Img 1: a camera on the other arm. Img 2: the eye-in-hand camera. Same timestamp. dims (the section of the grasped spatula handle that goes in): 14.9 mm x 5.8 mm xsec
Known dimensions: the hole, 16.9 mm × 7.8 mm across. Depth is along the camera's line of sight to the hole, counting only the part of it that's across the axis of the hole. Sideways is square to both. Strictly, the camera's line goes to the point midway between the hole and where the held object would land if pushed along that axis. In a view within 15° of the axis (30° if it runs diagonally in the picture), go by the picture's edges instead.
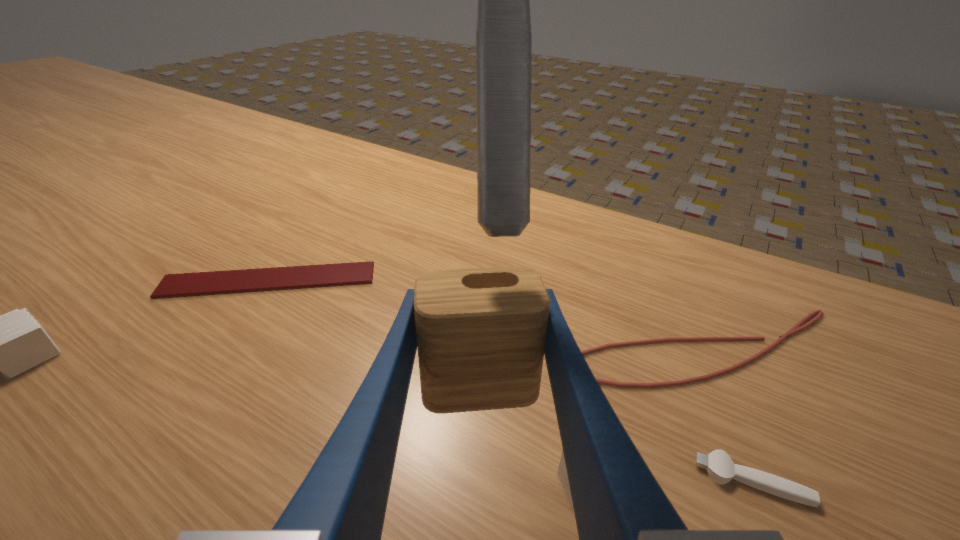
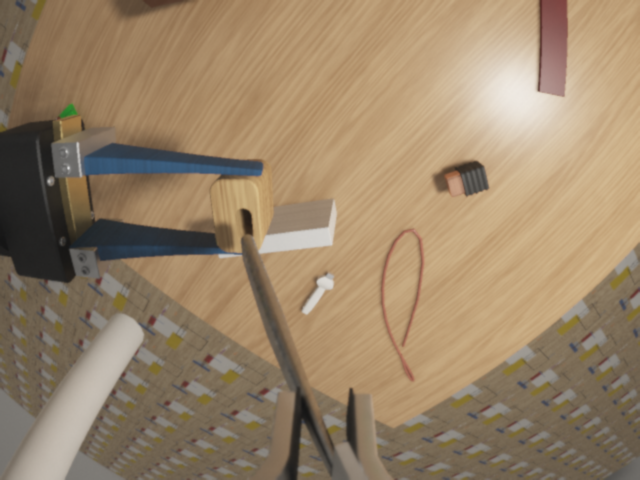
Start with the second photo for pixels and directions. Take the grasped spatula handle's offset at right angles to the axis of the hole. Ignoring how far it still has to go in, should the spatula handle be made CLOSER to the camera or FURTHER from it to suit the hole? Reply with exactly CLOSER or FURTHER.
CLOSER

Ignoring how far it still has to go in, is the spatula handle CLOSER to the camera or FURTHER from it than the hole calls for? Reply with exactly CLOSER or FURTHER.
FURTHER

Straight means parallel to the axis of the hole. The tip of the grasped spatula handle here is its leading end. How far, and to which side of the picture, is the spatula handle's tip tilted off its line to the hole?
20° to the left
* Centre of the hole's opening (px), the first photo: (490, 280)
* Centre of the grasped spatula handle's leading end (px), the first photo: (503, 235)
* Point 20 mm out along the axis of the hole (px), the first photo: (492, 217)
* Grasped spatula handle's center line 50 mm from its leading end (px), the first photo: (503, 46)
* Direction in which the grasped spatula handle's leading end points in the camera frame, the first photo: [0.01, 0.98, 0.18]
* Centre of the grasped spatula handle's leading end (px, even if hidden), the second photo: (246, 245)
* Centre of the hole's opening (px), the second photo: (244, 225)
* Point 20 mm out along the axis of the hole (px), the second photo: (233, 245)
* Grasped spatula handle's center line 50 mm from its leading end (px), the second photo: (273, 319)
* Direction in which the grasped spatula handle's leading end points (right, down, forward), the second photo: [-0.34, -0.45, 0.82]
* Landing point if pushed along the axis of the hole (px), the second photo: (252, 232)
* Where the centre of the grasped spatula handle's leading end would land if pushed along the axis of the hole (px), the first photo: (502, 273)
